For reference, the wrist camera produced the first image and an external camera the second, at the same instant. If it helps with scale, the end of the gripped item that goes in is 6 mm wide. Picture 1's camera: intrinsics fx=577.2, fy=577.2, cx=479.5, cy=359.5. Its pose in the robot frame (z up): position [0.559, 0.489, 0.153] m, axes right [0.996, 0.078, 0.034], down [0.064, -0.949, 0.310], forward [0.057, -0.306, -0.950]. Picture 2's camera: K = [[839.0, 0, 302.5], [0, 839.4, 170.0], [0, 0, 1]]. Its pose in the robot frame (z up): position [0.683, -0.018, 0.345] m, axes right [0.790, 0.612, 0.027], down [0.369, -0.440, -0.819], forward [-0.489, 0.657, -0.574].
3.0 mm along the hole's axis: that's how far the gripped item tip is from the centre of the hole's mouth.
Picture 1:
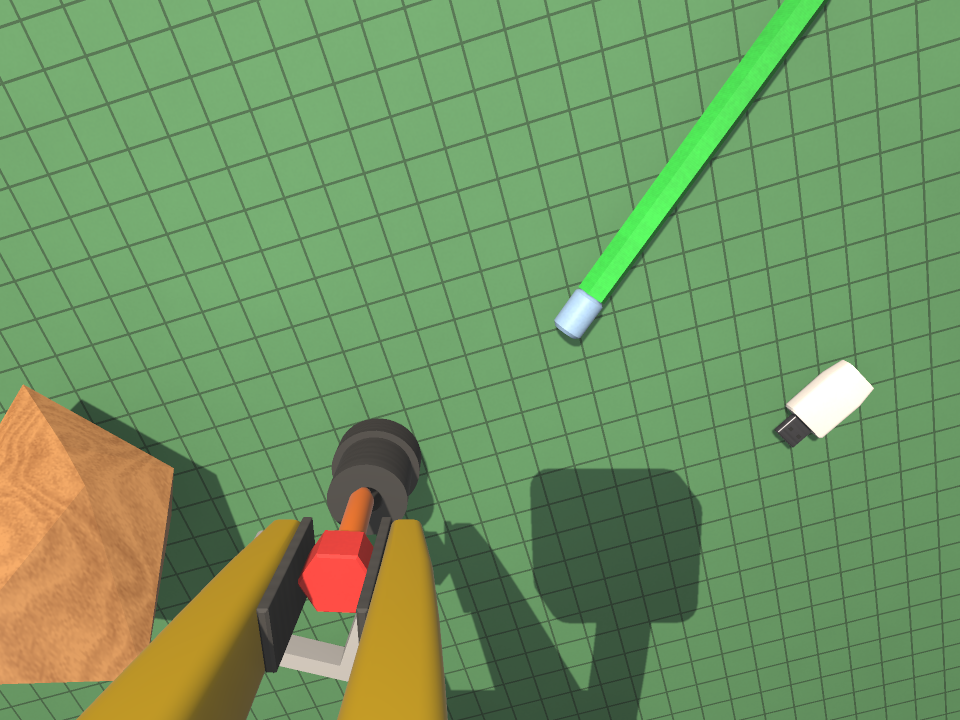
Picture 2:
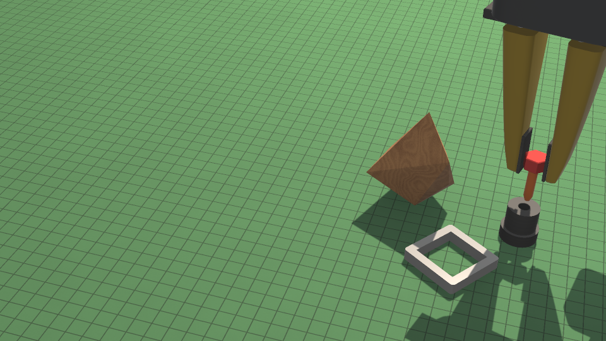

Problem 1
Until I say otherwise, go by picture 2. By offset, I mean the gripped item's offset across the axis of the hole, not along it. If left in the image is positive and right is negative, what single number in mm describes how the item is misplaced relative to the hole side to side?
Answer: -0.8 mm

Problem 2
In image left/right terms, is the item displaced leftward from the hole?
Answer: No

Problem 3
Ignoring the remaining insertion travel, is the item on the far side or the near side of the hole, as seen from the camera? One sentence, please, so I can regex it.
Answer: It is on the far side.

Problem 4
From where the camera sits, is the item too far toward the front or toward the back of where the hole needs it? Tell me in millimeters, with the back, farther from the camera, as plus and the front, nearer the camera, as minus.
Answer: +3.8 mm
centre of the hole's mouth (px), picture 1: [367, 500]
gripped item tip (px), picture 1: [363, 493]
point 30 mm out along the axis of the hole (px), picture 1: [345, 579]
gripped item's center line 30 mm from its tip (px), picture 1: [340, 573]
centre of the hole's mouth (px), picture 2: [524, 206]
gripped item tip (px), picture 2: [527, 199]
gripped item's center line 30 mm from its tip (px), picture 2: [535, 160]
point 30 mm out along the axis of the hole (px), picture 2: [532, 167]
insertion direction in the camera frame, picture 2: [-0.03, 0.82, 0.57]
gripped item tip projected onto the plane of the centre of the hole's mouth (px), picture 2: [526, 203]
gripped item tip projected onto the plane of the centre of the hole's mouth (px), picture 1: [365, 486]

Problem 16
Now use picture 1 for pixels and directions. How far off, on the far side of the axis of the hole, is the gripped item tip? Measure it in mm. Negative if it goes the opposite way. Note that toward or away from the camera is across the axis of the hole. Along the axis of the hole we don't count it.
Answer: -3.7

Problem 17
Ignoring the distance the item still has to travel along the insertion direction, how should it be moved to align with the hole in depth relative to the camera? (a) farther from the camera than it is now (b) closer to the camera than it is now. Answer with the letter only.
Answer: a
